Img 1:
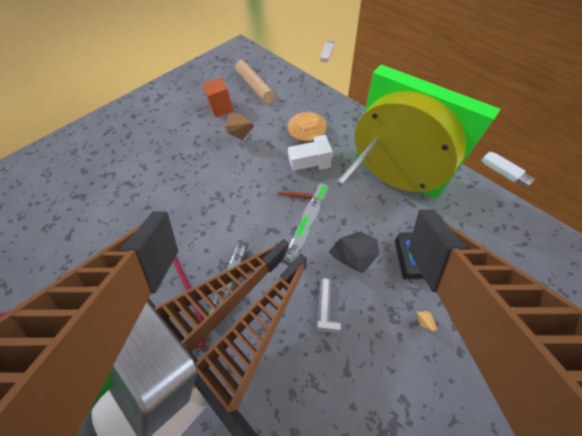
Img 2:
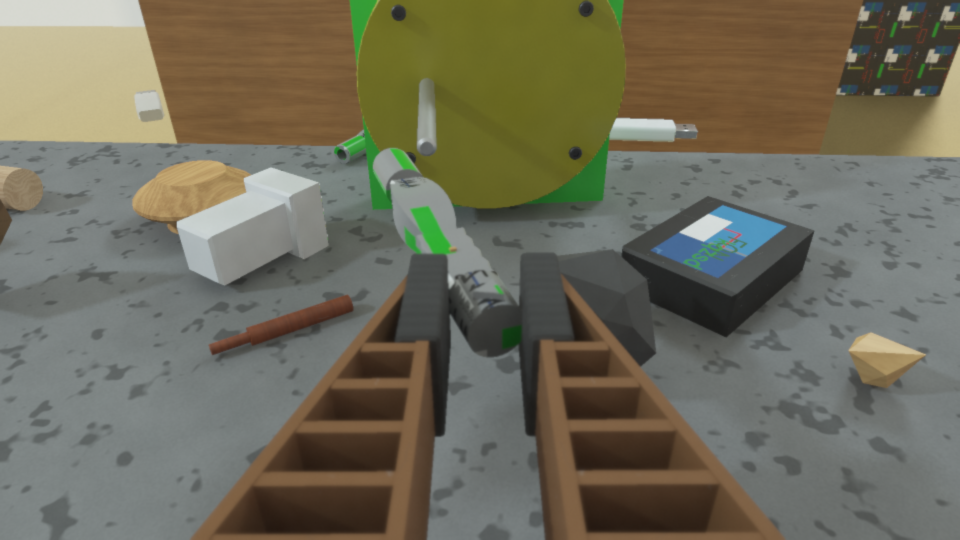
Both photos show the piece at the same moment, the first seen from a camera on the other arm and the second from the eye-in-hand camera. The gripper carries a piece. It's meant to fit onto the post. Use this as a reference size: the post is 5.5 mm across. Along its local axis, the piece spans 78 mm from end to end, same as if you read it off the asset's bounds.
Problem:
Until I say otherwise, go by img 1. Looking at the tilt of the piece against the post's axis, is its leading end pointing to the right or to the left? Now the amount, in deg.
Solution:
Left, 14 degrees
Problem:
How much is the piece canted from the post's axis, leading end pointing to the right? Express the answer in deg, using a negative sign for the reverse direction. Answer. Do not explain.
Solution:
-14
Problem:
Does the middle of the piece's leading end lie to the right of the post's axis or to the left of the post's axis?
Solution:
Left
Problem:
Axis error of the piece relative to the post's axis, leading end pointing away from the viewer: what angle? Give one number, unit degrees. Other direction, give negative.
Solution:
6
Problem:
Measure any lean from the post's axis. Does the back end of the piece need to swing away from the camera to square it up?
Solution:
Yes
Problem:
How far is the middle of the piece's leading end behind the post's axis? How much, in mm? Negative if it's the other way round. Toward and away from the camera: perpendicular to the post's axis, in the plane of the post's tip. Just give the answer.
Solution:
3.5
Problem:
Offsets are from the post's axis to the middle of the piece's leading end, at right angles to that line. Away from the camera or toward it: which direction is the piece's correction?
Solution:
Toward the camera.
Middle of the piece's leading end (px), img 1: (323, 187)
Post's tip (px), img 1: (339, 183)
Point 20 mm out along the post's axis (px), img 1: (326, 198)
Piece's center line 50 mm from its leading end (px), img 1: (302, 233)
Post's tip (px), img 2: (426, 148)
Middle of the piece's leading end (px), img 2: (391, 165)
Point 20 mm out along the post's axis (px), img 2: (426, 176)
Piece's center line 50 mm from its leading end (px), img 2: (447, 252)
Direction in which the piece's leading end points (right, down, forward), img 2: [-0.33, -0.48, 0.81]
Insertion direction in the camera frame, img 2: [-0.07, -0.52, 0.85]
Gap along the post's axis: 11.5 mm
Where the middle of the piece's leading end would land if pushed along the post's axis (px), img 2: (393, 150)
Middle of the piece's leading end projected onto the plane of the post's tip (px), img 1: (330, 178)
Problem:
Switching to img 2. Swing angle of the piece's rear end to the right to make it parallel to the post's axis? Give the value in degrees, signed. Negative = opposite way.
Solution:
-15
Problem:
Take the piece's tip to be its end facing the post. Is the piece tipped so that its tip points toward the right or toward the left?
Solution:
Its tip points toward the left.
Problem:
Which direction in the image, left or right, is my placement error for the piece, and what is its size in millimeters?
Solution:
Left, 9.1 mm
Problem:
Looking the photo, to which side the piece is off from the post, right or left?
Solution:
Left
